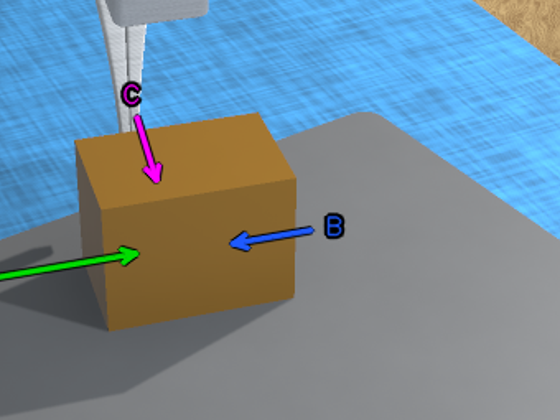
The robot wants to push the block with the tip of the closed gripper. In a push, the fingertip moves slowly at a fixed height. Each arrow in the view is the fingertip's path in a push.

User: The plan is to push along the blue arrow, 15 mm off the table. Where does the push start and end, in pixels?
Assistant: From (310, 230) to (233, 243)

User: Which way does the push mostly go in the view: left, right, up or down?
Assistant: left

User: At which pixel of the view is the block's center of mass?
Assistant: (185, 219)

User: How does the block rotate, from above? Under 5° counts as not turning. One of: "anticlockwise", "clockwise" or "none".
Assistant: none
